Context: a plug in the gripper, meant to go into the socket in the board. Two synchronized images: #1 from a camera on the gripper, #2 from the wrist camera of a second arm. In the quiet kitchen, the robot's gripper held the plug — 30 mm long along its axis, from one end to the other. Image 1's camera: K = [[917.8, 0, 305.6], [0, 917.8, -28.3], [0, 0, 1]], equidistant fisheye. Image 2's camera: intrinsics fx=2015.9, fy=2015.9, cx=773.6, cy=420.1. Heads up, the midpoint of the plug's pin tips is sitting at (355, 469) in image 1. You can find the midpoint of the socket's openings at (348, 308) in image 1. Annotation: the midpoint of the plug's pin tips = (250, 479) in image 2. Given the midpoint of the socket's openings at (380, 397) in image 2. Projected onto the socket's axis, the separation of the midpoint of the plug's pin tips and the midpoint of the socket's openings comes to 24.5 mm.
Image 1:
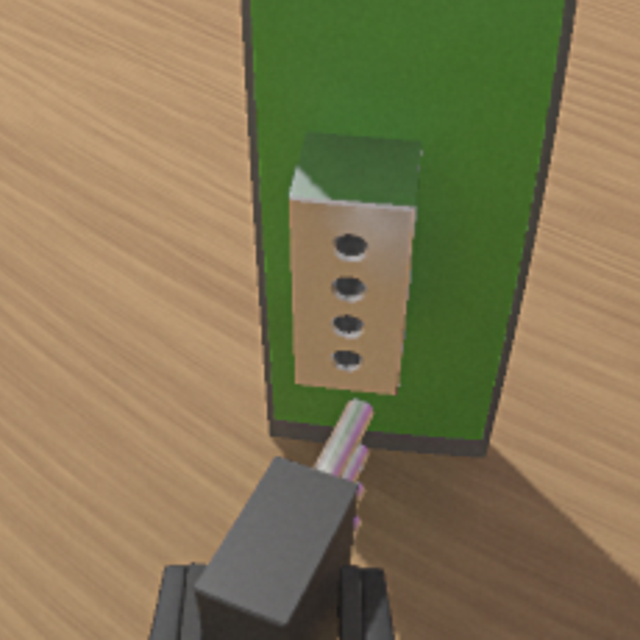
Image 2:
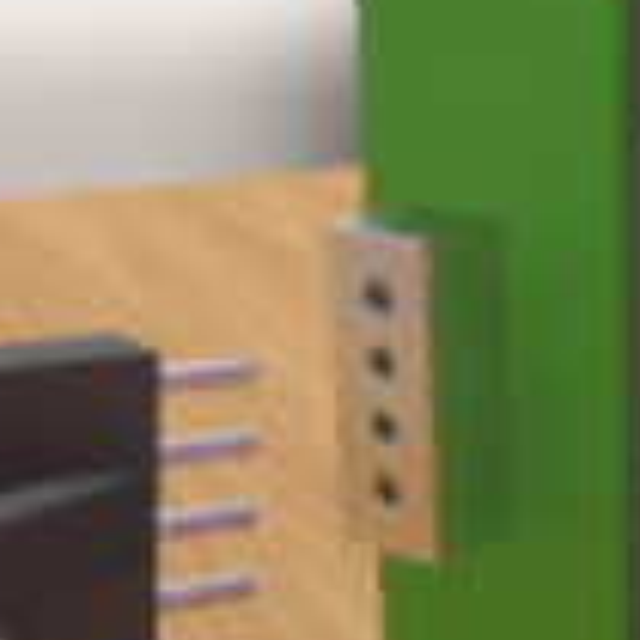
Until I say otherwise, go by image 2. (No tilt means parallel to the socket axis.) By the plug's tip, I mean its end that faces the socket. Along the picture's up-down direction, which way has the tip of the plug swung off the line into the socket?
Downward

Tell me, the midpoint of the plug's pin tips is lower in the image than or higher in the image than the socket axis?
lower

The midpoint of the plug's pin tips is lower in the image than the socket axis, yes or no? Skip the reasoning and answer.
yes

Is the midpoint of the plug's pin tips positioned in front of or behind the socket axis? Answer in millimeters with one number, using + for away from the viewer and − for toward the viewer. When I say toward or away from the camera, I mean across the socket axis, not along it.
-3

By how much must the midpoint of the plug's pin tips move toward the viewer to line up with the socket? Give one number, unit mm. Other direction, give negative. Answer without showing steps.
-3

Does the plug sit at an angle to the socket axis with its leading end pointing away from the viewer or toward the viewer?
toward

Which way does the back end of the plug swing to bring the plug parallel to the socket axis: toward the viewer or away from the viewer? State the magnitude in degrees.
toward, 11 degrees
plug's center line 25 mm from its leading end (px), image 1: (267, 635)
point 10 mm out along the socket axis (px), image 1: (338, 364)
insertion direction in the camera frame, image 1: [0.16, -0.47, 0.87]
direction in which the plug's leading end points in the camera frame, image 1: [0.40, -0.36, 0.84]
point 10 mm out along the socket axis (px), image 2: (318, 418)
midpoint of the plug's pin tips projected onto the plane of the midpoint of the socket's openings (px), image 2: (407, 420)
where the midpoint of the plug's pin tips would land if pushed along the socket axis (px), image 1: (377, 321)
